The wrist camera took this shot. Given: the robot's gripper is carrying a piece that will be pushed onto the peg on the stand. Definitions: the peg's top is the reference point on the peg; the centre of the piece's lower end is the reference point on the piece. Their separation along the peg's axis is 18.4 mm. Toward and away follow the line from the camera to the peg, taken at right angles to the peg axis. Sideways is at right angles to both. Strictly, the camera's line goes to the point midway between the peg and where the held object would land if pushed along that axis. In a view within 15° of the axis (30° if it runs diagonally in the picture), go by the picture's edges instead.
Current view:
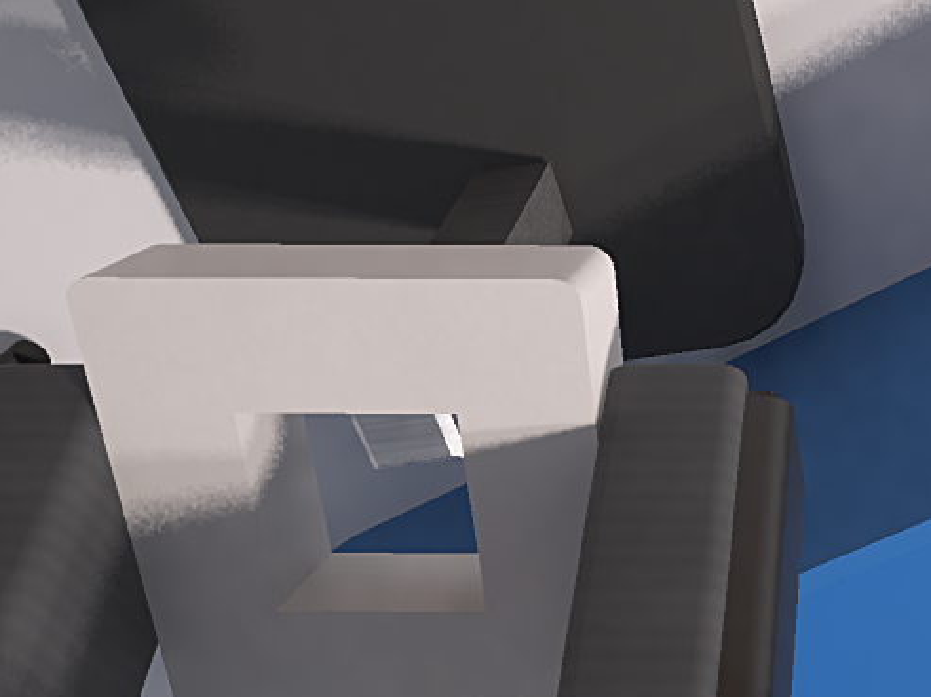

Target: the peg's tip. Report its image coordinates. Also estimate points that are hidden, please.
(400,428)
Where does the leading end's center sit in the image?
(412,463)
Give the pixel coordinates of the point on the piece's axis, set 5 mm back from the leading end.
(387,490)
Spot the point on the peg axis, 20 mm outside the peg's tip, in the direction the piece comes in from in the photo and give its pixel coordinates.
(322,570)
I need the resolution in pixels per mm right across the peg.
12.1
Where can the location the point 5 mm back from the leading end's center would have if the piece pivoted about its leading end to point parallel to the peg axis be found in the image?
(392,503)
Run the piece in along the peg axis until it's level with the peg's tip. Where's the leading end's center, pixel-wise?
(476,340)
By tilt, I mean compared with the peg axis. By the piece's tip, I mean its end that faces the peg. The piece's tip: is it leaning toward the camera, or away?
away
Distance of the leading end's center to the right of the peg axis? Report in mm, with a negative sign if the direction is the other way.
+2.1
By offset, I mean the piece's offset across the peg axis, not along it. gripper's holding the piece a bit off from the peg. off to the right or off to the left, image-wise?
to the right
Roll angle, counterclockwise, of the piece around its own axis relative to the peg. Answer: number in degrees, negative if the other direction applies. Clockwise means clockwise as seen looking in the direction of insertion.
-8
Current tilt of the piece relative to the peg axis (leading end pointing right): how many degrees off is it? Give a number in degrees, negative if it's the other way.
+8
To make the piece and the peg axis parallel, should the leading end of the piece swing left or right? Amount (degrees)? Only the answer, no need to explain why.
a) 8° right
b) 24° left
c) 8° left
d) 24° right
c
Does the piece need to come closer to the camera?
No.
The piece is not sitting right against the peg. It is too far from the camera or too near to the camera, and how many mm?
Too near to the camera, by 12.0 mm.
